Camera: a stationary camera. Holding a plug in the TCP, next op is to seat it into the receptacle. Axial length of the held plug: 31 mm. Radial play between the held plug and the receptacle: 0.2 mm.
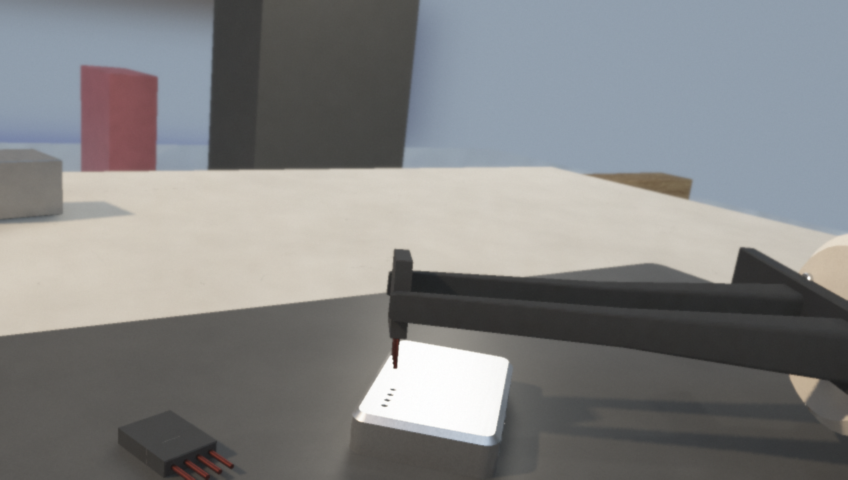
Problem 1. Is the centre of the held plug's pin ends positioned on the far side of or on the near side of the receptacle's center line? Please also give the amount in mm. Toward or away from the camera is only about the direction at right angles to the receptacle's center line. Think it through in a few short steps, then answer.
Bottom at (394, 361), receptacle at (388, 397)
Gap along the axis ≈ 10.5 mm
Pushed straight in, it lands at (390, 396)
Its miss has a component of 1.0 px to the far side
Scale that way ≈ 1.61 px/mm
Offset = 1.0 / 1.61 = 0.6 mm
Answer: 0.6 mm to the far side

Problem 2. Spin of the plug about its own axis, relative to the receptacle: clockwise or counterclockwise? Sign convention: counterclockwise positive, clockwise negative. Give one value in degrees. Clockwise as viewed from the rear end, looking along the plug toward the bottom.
15

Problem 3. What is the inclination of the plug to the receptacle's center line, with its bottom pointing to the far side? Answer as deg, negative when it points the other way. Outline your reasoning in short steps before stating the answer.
If it were straight, the plug would be seen about 66° from end-on
It's seen about 70° from end-on
Its rear end leans 70 - 66 = 4° to the far side, so its bottom points to the near side
Answer: -4
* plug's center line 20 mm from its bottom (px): (400, 292)
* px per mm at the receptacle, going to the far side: 1.6
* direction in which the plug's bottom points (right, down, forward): [-0.09, 0.98, 0.18]
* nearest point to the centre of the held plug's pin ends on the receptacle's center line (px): (392, 362)
